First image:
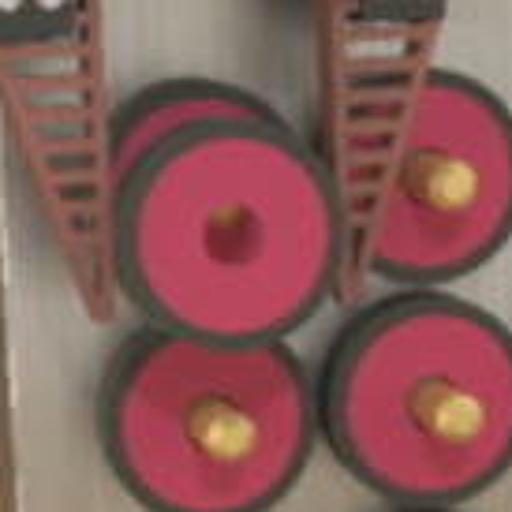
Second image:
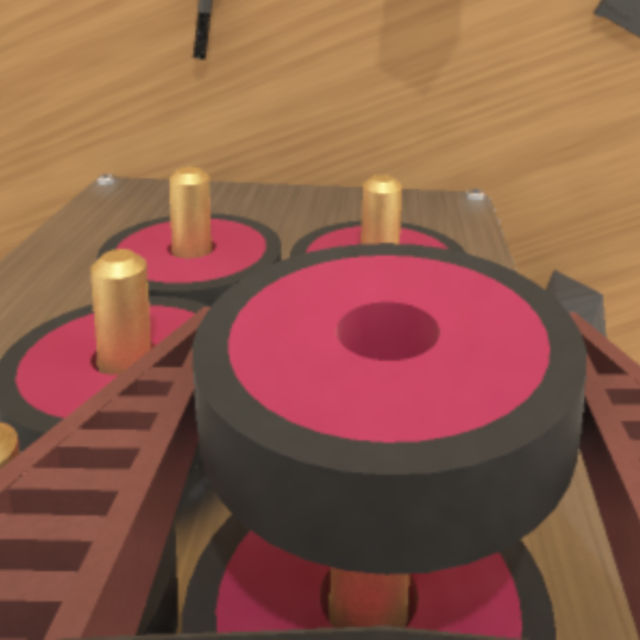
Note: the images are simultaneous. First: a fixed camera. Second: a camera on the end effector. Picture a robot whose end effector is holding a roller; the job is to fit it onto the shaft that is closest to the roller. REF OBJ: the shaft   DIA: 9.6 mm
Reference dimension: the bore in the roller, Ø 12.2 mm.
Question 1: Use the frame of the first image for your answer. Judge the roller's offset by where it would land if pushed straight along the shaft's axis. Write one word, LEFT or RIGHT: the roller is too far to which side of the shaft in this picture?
LEFT

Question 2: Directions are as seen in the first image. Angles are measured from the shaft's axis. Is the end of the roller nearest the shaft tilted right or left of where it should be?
left

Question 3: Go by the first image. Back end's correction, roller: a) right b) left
b

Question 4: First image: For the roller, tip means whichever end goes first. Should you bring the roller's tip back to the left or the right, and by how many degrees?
The right, 2°

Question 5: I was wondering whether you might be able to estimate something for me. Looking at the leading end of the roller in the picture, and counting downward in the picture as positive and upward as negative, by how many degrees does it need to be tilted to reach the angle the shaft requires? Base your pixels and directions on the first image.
-2°

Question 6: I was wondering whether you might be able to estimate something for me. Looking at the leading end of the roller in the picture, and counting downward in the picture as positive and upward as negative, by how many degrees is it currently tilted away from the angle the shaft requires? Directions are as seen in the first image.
+2°

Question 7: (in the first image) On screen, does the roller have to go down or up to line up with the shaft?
Up

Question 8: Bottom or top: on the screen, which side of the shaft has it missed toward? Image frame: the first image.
bottom

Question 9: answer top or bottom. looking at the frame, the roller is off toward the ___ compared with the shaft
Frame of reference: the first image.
bottom
